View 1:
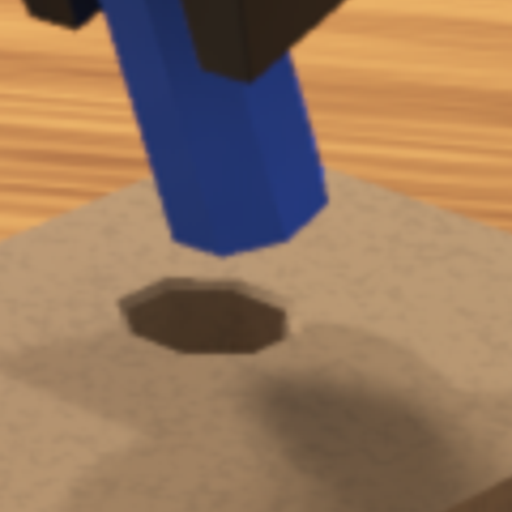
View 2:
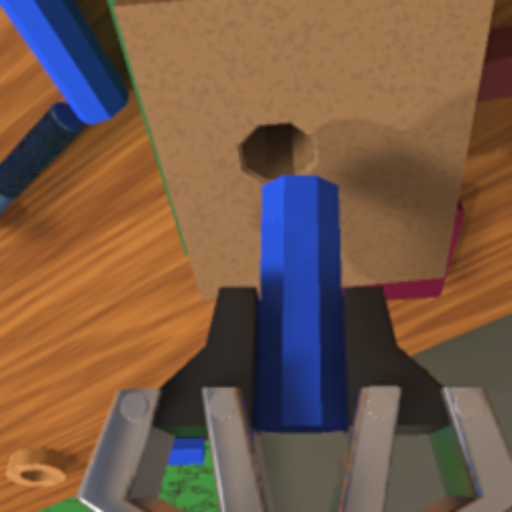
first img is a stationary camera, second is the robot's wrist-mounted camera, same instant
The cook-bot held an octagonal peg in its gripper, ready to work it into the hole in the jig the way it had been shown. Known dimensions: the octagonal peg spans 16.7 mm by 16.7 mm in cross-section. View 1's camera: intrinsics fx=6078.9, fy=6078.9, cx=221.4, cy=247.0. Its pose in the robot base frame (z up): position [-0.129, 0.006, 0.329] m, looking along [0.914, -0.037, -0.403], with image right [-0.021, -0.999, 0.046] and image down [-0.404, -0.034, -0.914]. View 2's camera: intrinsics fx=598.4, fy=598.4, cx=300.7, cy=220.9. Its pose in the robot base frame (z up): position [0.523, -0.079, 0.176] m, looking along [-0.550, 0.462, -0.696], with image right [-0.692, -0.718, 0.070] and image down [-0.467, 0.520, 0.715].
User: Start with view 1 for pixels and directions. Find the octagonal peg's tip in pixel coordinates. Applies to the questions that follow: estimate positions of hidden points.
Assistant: (248, 204)
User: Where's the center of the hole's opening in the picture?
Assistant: (209, 315)
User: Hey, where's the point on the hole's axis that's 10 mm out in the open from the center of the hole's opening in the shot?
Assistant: (213, 228)
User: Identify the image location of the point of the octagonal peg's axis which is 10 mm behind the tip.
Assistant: (225, 127)
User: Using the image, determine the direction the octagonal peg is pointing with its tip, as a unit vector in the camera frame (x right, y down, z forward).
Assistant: [0.23, 0.78, 0.58]
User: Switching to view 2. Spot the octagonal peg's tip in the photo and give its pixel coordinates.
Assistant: (300, 193)
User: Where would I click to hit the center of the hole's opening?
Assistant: (278, 155)
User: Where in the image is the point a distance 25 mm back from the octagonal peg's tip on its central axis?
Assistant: (301, 300)
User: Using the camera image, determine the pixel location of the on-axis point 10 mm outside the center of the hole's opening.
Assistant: (280, 182)
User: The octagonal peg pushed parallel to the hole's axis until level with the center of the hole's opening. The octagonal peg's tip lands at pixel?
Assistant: (296, 153)
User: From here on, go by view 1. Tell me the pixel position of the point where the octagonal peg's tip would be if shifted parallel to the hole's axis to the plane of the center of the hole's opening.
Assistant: (241, 327)
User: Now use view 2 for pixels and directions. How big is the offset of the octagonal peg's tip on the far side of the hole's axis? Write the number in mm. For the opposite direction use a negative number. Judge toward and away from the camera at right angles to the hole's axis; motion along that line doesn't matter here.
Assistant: -0.2
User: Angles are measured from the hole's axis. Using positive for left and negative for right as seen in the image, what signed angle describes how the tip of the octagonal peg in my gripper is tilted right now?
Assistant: -5°
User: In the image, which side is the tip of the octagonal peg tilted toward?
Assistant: Right
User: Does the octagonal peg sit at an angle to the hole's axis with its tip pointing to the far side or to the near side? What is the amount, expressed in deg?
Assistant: 20 degrees to the near side
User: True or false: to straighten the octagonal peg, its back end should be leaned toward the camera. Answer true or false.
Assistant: true
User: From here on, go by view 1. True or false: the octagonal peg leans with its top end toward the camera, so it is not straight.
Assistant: True
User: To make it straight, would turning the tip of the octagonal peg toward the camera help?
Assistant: Yes
